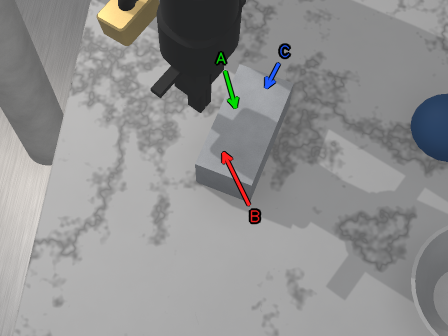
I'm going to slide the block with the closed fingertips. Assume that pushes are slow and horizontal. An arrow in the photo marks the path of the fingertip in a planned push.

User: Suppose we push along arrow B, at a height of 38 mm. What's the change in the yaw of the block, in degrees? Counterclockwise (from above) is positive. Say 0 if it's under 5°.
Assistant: -18
